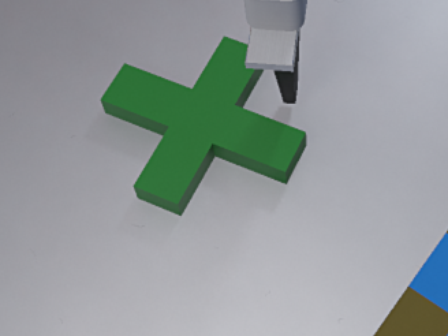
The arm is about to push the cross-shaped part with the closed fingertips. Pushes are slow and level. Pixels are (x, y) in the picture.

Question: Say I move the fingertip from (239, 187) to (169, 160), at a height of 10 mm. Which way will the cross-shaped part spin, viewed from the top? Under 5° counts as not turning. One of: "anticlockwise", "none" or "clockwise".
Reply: clockwise
